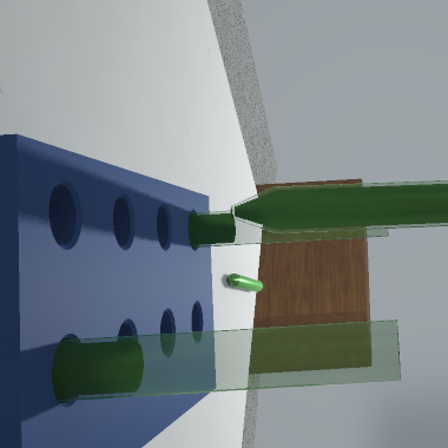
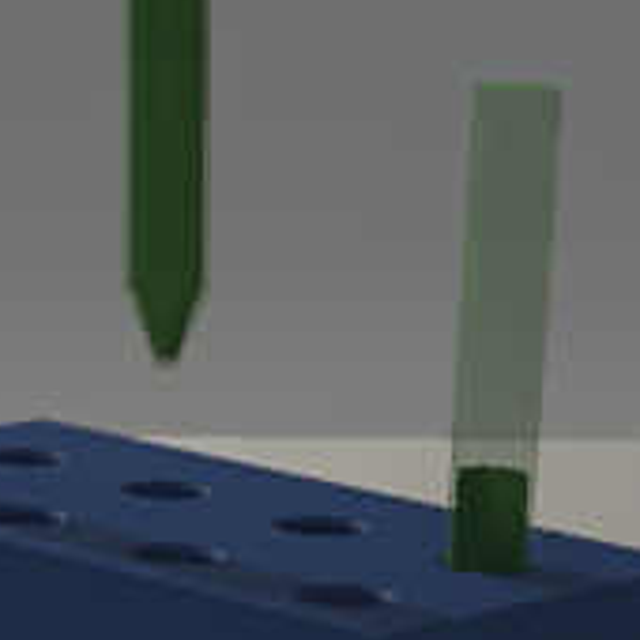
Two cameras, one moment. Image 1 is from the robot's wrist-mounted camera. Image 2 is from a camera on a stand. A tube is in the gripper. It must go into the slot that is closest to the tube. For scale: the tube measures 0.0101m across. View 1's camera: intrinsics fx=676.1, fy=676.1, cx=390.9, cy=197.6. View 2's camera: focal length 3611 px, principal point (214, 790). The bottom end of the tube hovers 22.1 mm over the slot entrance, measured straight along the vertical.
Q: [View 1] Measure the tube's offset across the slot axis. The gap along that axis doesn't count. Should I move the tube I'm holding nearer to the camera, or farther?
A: I should move it nearer.
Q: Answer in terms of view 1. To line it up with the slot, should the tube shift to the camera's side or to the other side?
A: the camera's side
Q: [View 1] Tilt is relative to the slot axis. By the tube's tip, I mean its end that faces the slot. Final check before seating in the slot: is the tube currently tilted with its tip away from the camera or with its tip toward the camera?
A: It is tilted with its tip 4° toward the camera.
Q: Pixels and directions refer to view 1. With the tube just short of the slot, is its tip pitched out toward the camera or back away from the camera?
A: Out toward the camera
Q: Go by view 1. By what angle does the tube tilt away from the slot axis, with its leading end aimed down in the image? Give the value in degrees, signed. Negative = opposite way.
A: -1
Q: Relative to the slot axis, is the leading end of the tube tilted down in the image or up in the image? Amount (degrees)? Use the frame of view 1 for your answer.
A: Up, 1 degree
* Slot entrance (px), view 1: (124, 221)
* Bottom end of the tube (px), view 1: (231, 211)
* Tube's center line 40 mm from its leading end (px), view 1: (417, 204)
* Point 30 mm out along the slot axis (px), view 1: (267, 213)
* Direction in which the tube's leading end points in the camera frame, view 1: [-1.00, 0.04, -0.08]
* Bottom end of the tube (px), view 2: (166, 366)
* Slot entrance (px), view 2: (174, 553)
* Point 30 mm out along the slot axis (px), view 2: (184, 299)
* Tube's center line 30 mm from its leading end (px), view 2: (166, 103)
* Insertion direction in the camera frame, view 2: [-0.04, 0.96, 0.28]
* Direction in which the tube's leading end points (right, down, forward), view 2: [0.00, 0.97, 0.23]
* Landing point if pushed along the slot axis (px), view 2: (159, 552)
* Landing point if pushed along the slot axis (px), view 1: (127, 217)
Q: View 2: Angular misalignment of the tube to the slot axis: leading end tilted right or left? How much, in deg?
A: Right, 2 degrees
